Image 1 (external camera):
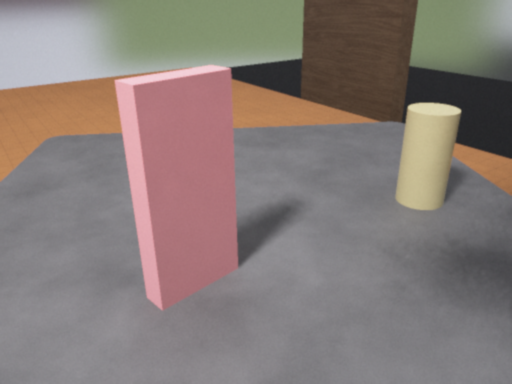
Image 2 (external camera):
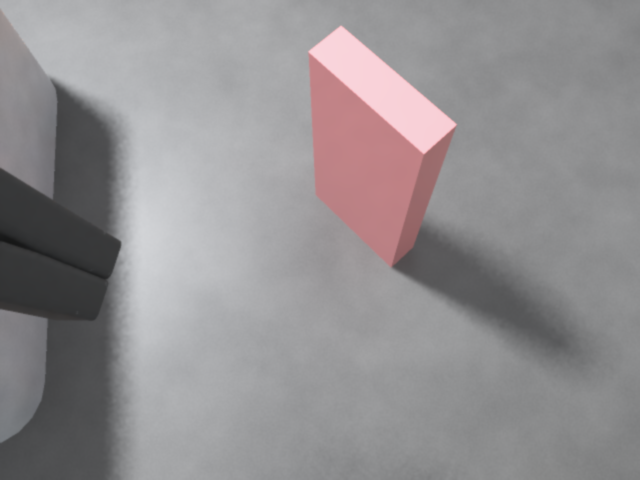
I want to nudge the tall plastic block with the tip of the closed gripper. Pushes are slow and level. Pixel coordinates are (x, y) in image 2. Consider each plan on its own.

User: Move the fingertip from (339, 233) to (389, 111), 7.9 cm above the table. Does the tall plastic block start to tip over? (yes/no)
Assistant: yes

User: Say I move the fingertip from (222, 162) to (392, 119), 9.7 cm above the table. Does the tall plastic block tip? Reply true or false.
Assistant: true

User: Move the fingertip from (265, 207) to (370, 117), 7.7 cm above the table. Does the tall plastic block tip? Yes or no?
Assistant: Yes
